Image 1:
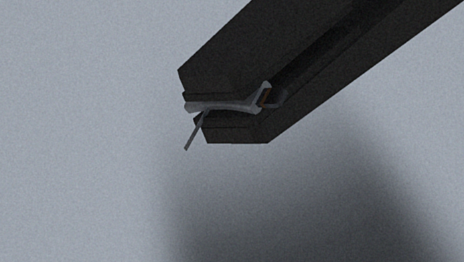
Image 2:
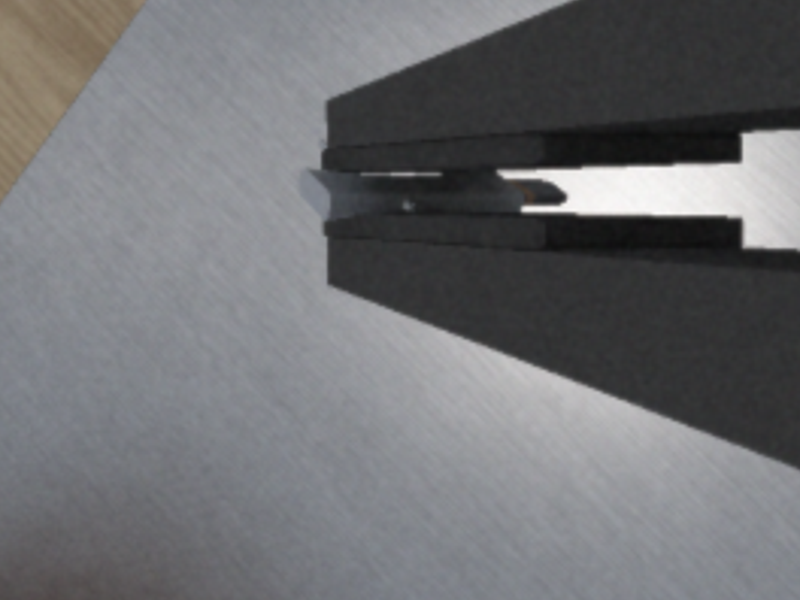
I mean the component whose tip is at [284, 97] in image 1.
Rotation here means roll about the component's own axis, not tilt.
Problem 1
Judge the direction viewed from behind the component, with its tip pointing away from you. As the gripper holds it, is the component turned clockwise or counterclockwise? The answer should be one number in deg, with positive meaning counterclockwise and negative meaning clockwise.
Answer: -23
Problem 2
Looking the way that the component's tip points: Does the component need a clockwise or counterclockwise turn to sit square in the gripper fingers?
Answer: Counterclockwise
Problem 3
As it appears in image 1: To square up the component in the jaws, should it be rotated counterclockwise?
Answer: No
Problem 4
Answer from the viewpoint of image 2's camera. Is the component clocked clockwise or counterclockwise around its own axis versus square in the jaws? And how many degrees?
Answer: 23 deg clockwise
